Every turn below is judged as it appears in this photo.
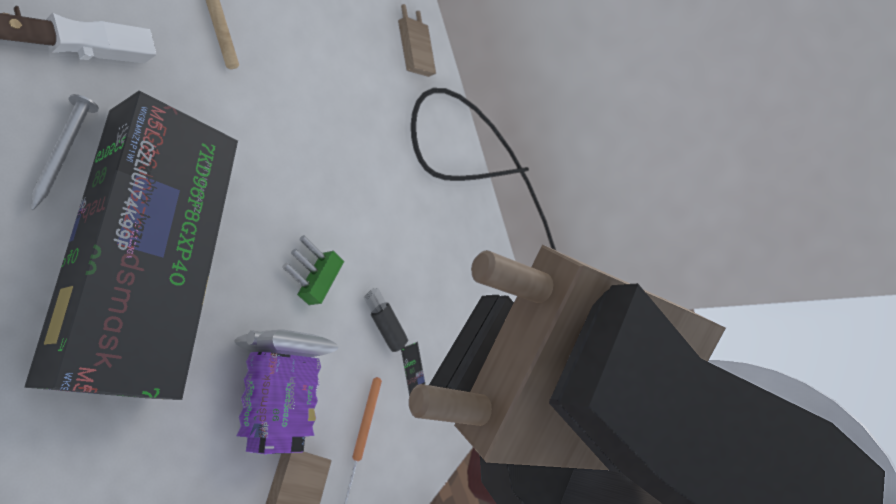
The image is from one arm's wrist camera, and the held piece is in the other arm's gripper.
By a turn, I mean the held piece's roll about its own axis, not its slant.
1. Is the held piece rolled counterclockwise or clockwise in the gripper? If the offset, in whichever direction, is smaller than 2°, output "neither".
clockwise

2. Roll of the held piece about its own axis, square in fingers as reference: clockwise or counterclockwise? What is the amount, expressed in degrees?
27° clockwise
